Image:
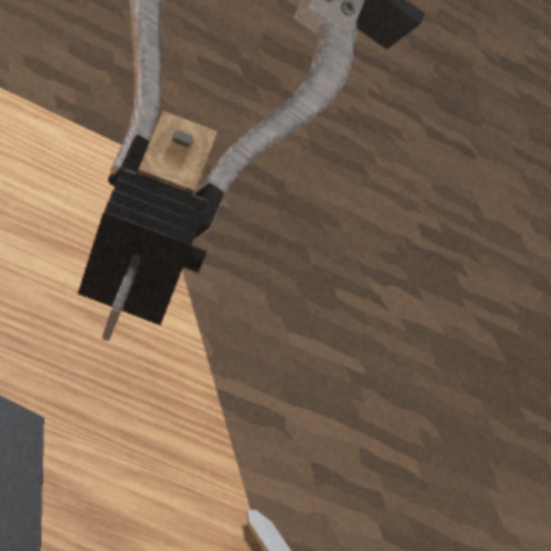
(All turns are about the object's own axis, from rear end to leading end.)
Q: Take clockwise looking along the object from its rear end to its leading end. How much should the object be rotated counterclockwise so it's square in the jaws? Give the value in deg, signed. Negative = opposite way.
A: +20
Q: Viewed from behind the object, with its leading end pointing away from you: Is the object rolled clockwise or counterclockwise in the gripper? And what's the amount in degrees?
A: clockwise, 20°
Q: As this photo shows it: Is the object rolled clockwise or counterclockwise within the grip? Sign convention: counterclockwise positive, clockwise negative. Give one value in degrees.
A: +20
